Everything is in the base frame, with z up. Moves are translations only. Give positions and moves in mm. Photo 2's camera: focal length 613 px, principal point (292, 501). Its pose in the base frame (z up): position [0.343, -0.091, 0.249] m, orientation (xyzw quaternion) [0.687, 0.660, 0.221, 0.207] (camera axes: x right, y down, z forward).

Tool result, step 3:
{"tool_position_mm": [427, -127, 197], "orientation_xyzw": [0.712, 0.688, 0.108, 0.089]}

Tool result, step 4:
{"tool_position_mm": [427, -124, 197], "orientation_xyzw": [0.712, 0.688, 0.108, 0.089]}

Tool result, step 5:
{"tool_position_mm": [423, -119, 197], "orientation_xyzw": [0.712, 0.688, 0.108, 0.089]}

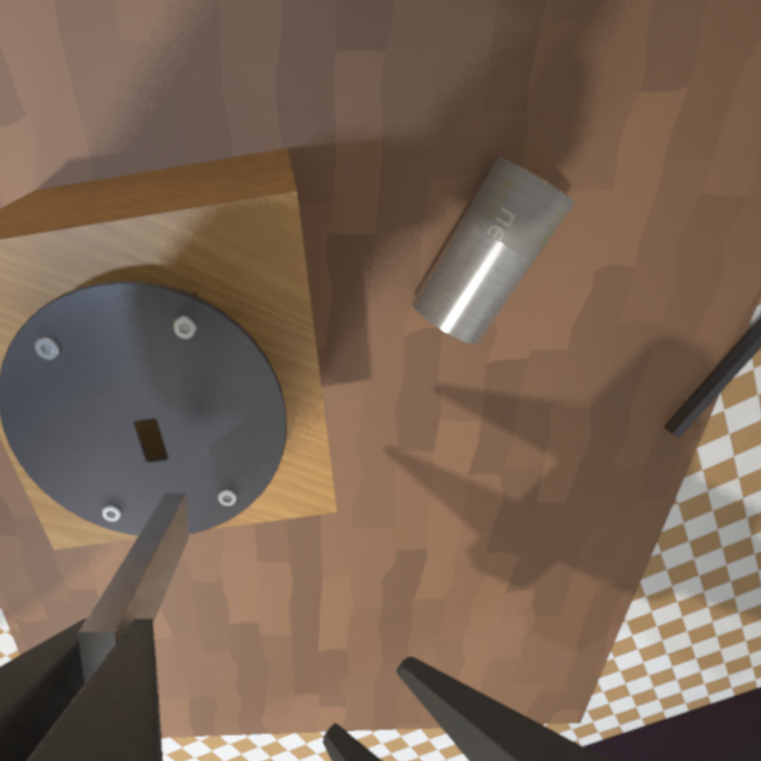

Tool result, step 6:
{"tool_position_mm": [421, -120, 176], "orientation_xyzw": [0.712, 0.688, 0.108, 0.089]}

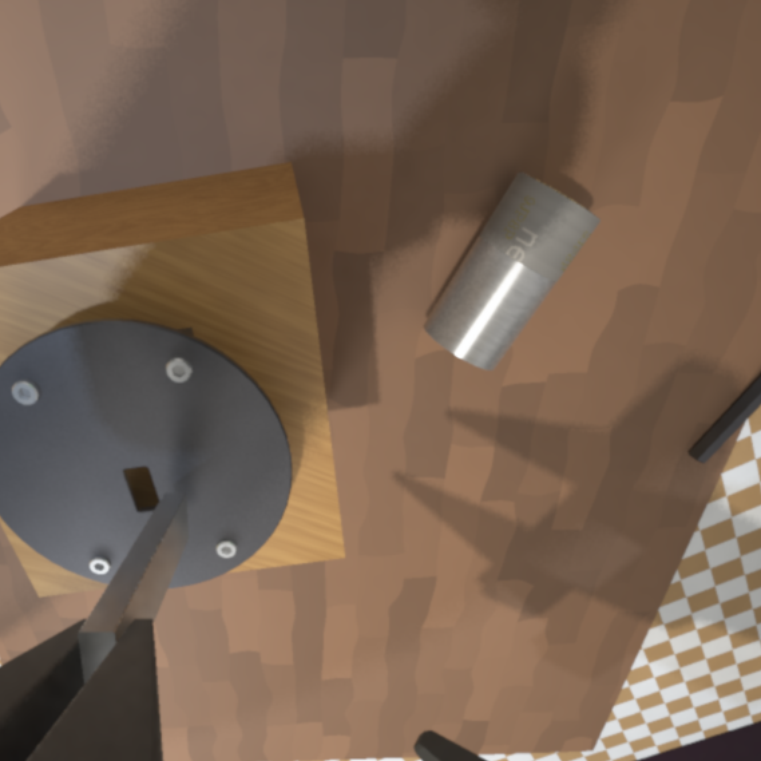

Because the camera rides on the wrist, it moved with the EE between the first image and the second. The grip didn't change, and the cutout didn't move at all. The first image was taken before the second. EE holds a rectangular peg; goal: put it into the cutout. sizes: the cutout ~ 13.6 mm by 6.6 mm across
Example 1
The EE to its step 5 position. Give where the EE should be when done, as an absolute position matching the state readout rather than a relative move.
[423, -119, 197]
